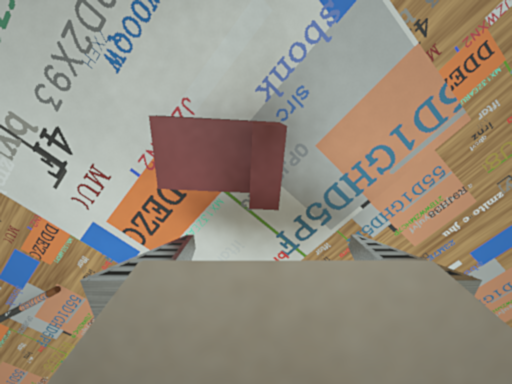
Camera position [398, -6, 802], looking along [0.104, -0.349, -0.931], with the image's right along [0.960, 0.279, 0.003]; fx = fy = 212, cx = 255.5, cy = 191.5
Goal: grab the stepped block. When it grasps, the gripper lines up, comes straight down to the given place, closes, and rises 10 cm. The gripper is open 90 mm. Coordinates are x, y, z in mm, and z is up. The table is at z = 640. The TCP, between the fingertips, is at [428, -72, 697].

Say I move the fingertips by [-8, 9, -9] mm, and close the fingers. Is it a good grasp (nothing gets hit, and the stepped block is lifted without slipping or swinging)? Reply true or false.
false
